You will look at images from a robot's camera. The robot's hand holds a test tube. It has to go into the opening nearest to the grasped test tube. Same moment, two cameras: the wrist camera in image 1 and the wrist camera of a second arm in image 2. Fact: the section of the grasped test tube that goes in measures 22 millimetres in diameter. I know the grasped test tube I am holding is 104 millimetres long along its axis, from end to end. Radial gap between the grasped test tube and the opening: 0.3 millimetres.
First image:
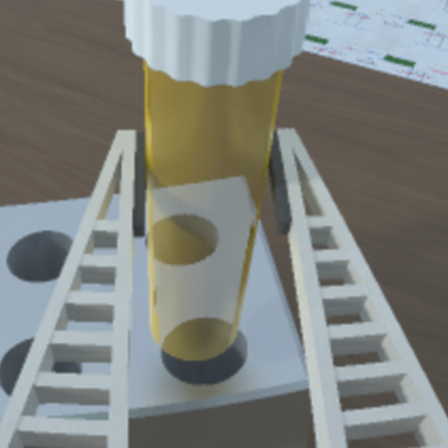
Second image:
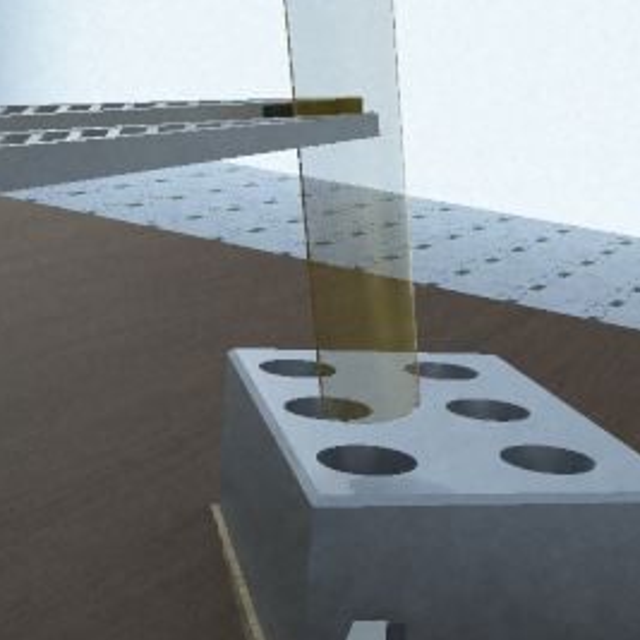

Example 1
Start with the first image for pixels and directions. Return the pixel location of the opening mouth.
(204, 350)

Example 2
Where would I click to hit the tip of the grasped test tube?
(194, 324)

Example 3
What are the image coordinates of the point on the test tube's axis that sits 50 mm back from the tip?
(203, 204)

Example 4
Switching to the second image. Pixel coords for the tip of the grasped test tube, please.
(371, 407)

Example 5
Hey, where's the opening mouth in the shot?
(367, 459)

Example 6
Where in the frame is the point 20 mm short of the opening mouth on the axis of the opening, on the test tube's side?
(374, 372)

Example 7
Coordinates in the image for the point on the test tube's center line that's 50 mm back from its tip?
(353, 184)

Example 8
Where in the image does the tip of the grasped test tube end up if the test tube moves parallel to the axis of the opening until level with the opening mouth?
(367, 457)

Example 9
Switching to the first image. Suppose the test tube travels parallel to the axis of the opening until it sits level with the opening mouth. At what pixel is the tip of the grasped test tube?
(196, 349)

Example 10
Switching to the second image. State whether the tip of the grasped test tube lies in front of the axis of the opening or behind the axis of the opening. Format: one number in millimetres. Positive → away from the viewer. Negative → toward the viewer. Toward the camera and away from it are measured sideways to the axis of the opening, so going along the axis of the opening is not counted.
2.0

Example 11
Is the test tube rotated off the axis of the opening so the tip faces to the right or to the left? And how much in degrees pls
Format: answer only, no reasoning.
Right, 9°

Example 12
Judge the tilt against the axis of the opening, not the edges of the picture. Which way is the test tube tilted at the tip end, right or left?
Right

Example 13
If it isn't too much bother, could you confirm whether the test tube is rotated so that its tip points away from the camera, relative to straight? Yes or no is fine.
Yes

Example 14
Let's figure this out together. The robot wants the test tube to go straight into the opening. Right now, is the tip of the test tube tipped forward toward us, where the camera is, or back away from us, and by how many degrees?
Back away from us, 7 degrees.

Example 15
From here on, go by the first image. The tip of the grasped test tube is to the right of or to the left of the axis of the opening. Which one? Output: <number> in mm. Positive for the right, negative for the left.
-1.9

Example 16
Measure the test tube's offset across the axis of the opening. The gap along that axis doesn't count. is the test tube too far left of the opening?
yes
